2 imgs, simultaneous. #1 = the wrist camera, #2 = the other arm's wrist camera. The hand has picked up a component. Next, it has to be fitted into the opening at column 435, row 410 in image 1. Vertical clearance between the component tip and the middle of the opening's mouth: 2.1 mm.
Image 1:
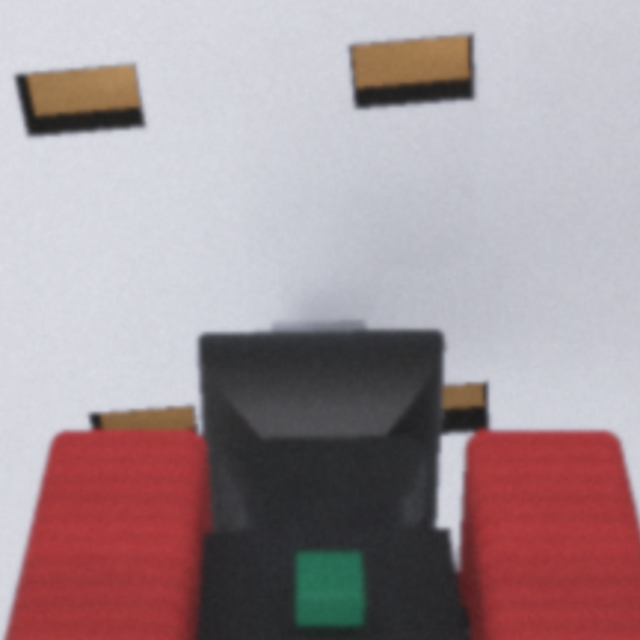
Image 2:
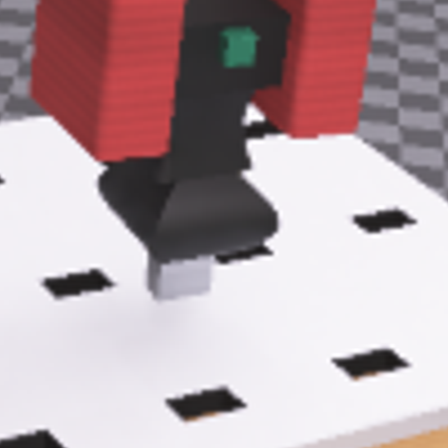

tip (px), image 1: (318, 340)
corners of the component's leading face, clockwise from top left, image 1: (270, 320), (366, 319), (365, 358), (271, 360)
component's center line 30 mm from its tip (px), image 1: (327, 598)
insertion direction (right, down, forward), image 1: [-0.01, -0.56, 0.83]
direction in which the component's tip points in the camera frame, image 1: [-0.03, -0.54, 0.84]
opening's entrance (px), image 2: (78, 283)
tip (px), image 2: (177, 290)
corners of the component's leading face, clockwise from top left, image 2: (144, 288), (196, 279), (210, 293), (157, 302)
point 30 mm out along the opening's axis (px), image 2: (99, 69)
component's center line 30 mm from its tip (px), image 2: (202, 77)
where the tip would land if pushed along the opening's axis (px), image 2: (175, 305)
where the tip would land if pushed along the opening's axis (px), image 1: (318, 325)
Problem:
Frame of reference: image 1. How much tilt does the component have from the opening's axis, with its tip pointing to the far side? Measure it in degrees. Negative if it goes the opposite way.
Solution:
1.1
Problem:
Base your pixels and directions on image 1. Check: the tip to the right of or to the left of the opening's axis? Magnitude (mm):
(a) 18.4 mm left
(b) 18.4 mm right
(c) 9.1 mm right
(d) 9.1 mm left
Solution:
d
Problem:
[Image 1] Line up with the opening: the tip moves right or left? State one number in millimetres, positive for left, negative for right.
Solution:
-9.1
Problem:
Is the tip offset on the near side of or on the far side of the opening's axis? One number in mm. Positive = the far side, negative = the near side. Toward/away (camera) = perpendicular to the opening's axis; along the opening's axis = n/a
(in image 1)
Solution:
-9.2
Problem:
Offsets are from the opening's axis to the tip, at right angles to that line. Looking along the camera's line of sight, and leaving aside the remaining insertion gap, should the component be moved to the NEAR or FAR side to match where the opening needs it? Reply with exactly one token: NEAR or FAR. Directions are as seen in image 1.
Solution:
FAR
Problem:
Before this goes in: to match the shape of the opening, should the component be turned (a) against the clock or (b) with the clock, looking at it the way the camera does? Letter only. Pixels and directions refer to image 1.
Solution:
a
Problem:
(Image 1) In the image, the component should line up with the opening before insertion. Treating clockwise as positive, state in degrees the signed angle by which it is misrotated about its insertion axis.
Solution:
+5.1°
